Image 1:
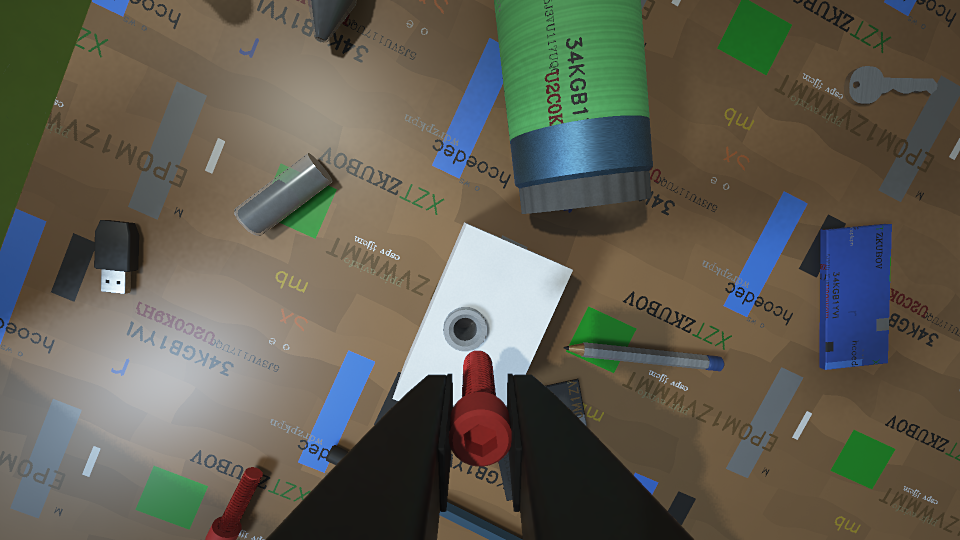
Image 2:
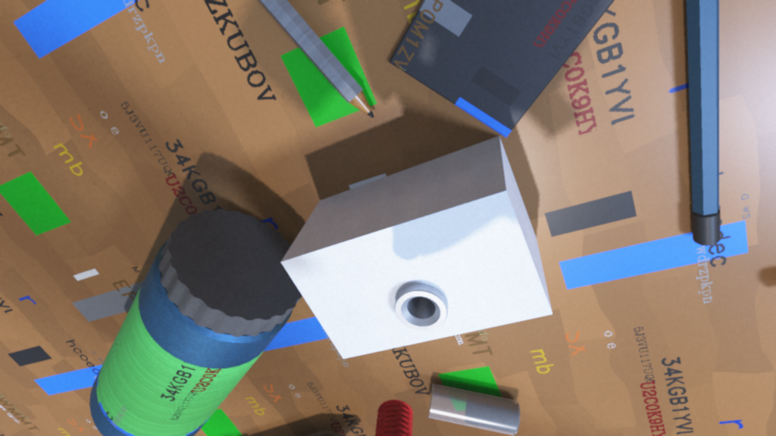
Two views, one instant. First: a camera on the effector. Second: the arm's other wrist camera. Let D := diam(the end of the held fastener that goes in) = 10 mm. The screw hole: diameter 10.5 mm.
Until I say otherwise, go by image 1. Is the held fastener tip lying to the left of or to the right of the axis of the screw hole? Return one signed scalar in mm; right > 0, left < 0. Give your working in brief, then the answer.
Tip at (477, 363), screw hole at (465, 330)
Gap along the axis ≈ 44.2 mm
Pushed straight in, it lands at (472, 330)
Its miss has a component of 7.3 px right
Scale that way ≈ 2.29 px/mm
Offset = 7.3 / 2.29 = 3.2 mm
Final answer: 3.2
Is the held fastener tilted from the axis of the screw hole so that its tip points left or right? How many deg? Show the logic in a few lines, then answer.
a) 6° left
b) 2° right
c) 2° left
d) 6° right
Tip at (477, 363)
30 mm back along its center line: (479, 408)
If it were straight, that would be at (483, 399)
The difference has a component of 3.9 px left
At about 3.64 px/mm, that's 3.9 / 3.64 = 1.1 mm
Its rear end leans asin(1.1 / 30) = 2° that way, so its tip points right
Final answer: b
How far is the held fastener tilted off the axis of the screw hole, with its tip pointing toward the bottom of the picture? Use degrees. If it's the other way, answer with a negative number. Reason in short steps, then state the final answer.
Tip at (477, 363)
30 mm back along its center line: (479, 408)
If it were straight, that would be at (483, 399)
The difference has a component of 9.3 px toward the bottom of the picture
At about 3.49 px/mm, that's 9.3 / 3.49 = 2.7 mm
Its rear end leans asin(2.7 / 30) = 5° that way, so its tip points toward the top of the picture
Final answer: -5
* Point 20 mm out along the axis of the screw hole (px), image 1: (466, 343)
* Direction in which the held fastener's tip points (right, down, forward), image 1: [-0.02, -0.21, 0.98]
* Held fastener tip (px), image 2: (395, 411)
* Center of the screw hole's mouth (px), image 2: (420, 311)
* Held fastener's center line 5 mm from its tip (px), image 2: (394, 426)
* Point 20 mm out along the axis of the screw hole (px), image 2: (414, 352)
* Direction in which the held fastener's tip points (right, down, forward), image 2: [0.09, -0.46, 0.88]
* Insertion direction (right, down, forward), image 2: [0.17, -0.49, 0.85]
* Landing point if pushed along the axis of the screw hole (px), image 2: (414, 306)
